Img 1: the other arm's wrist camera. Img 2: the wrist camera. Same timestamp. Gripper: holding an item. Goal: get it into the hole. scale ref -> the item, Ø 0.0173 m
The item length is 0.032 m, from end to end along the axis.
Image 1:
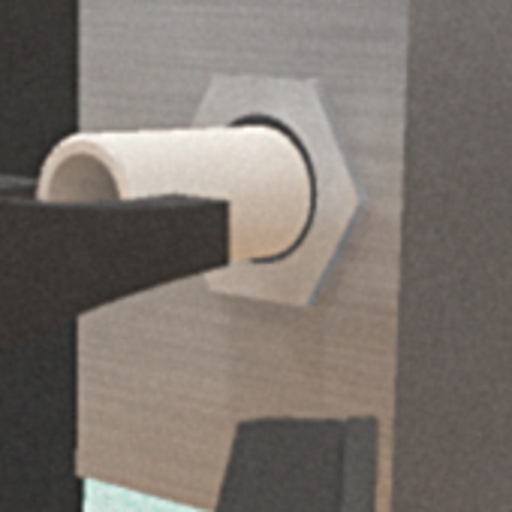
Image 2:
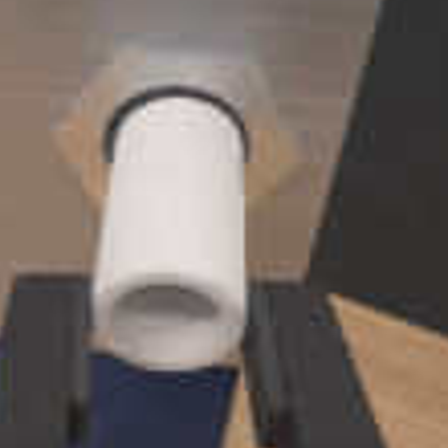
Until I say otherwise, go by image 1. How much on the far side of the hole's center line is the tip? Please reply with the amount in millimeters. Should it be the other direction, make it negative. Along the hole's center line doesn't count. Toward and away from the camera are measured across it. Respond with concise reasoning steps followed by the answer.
Image 1: tip at [260, 191], hole at [258, 189]
Image 2: tip at [178, 150], hole at [175, 147]
Let g be the gap along the axis, d the offset away from image 1's camera, and s the offset downward in image 1
s ≈ 0.4 mm
In image 1 it looks -0.2 mm out along the axis: 0.66 g + 0.75 d = -0.2
In image 2 it looks 0.5 mm across the axis (right is positive): -0.99 d + 0.12 s = 0.5
Solving: g = 0.2 mm, d = -0.5 mm
Answer: -0.5
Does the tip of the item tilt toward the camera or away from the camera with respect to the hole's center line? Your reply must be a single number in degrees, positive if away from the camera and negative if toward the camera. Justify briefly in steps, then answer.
Tip at [260, 191]
10 mm back along its center line: [209, 196]
If it were straight, that would be at [209, 196]
The difference has a component of 0.0 px away from the camera
At about 5.64 px/mm, that's 0.0 / 5.64 = 0.0 mm
Its rear end leans asin(0.0 / 10) = 0° that way
Answer: 0
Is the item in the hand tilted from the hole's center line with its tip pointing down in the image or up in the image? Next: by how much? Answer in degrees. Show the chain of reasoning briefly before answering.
Tip at [260, 191]
10 mm back along its center line: [209, 196]
If it were straight, that would be at [209, 196]
The difference has a component of 0.0 px down in the image
At about 7.75 px/mm, that's 0.0 / 7.75 = 0.0 mm
Its rear end leans asin(0.0 / 10) = 0° that way
Answer: 0°
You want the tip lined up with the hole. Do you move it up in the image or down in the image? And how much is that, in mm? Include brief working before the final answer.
Tip at [260, 191], hole at [258, 189]
Gap along the axis ≈ 0.2 mm
Pushed straight in, it lands at [261, 191]
Its miss has a component of 2.8 px down in the image
Scale that way ≈ 7.45 px/mm
Offset = 2.8 / 7.45 = 0.4 mm
Answer: up, 0.4 mm
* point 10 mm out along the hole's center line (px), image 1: [207, 193]
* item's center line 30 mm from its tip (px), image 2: [167, 313]
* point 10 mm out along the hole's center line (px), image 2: [171, 194]
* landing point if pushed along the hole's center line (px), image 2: [178, 149]
